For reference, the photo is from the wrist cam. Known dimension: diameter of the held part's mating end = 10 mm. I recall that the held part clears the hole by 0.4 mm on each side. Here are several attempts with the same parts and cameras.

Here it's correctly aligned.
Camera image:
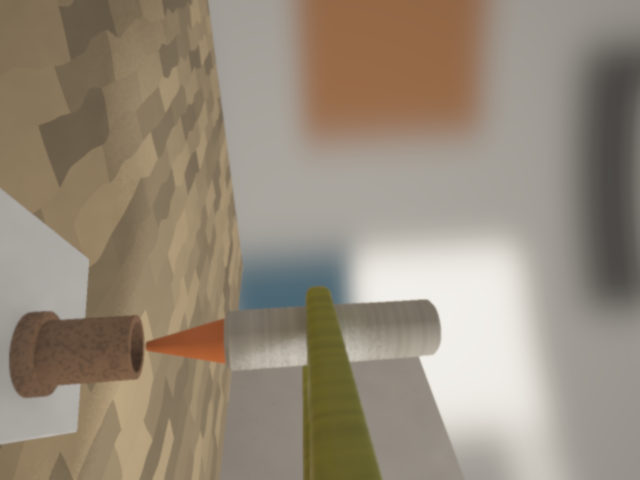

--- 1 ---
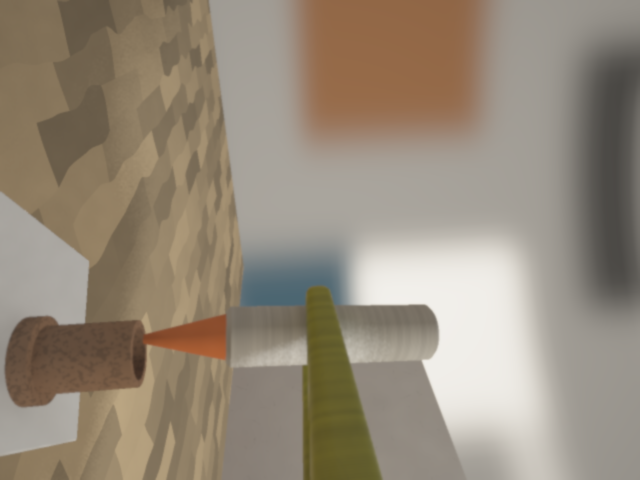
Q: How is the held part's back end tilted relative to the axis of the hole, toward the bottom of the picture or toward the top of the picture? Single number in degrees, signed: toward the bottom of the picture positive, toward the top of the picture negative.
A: 2
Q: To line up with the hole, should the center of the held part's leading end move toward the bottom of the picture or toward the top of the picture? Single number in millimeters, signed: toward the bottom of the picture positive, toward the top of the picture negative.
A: 2.9
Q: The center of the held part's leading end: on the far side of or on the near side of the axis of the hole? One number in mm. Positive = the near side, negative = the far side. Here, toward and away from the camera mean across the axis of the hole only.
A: -1.3
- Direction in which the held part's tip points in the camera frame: [-0.98, -0.01, -0.20]
